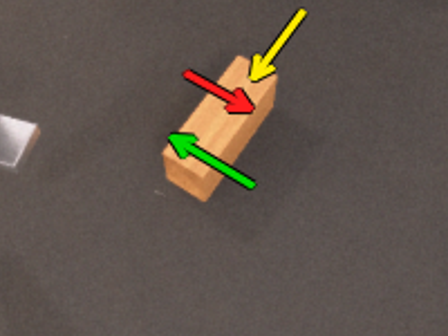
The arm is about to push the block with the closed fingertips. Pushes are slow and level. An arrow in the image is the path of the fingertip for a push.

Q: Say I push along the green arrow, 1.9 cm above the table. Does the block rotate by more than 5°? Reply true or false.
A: true
